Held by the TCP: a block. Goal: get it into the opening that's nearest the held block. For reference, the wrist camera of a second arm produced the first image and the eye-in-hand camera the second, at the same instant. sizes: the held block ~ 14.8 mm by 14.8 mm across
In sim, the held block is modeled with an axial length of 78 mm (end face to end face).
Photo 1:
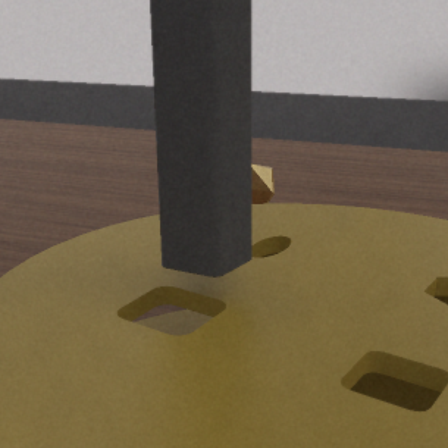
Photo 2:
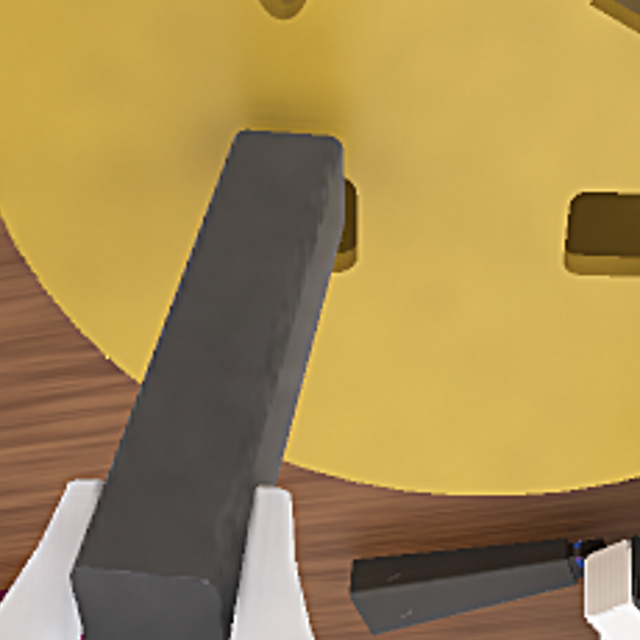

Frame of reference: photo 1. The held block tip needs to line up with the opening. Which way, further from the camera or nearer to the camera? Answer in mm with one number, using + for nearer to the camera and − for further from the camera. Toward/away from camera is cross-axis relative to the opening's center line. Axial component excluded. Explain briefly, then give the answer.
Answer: Photo 1: leading end at [207, 262], opening at [172, 309]
Photo 2: leading end at [290, 180], opening at [295, 223]
Let g be the gap along the axis, d the offset away from photo 1's camera, and s the offset to the right in photo 1
s ≈ 7.3 mm
In photo 1 it looks 9.6 mm out along the axis: 0.89 g + 0.45 d - 0.01 s = 9.6
In photo 2 it looks -5.5 mm out along the axis: 0.63 g - 0.55 d - 0.55 s = -5.5
Solving: g = 6.0 mm, d = 9.6 mm
Answer: 9.6
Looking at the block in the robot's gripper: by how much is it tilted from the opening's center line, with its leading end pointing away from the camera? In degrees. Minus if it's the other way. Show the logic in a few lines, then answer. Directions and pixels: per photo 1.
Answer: Leading end at [207, 262]
30 mm back along its center line: [203, 116]
If it were straight, that would be at [207, 118]
The difference has a component of 2.9 px further from the camera
At about 1.13 px/mm, that's 2.9 / 1.13 = 2.6 mm
Its tail end leans asin(2.6 / 30) = 5° that way, so its leading end points nearer to the camera
Answer: -5
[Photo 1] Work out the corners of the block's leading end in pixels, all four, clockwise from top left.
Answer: [157, 267], [197, 248], [255, 258], [218, 278]
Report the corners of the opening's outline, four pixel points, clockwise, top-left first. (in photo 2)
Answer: [229, 169], [356, 174], [358, 273], [238, 268]
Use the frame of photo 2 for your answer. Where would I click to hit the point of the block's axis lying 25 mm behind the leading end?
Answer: [254, 293]
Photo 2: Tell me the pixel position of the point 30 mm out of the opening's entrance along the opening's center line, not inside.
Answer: [271, 368]
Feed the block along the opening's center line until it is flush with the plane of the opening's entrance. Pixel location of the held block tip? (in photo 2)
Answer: [295, 153]
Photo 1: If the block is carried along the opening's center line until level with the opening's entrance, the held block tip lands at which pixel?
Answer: [207, 288]
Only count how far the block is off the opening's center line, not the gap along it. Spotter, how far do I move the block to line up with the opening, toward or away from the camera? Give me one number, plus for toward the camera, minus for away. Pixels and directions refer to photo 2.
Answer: -11.9 mm
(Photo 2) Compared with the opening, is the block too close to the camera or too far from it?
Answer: Too close
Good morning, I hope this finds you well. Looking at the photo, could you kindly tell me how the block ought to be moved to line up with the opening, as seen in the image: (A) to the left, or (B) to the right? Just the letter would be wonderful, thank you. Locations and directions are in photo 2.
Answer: B
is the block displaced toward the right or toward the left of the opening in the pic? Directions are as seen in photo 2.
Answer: toward the left
